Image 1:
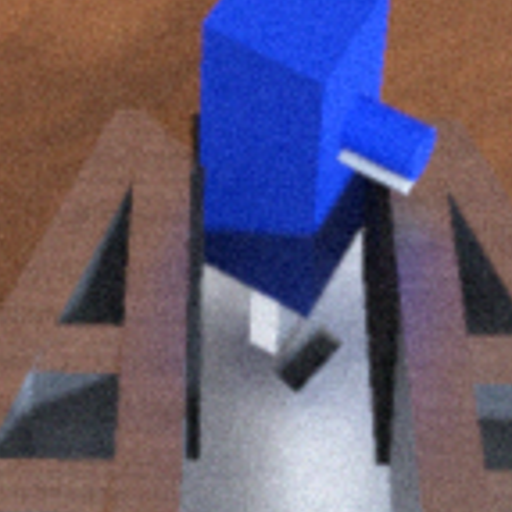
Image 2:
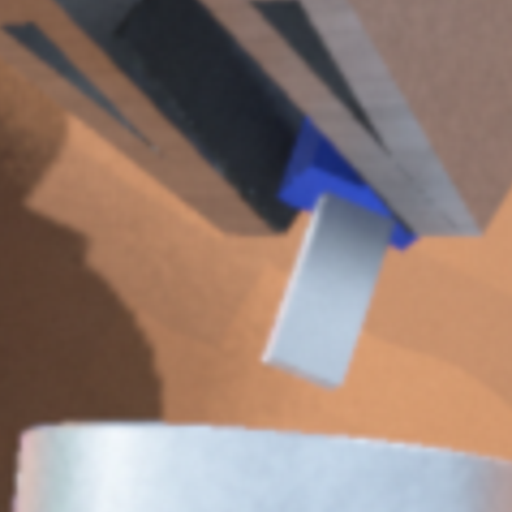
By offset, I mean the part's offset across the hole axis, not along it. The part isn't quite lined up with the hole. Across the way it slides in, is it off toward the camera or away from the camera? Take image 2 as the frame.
away
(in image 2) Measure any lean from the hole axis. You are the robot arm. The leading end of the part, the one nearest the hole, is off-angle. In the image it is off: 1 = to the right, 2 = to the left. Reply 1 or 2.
2
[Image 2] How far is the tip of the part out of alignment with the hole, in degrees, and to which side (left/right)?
15 degrees, left
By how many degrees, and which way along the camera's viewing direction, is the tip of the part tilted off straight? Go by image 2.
8° toward the camera
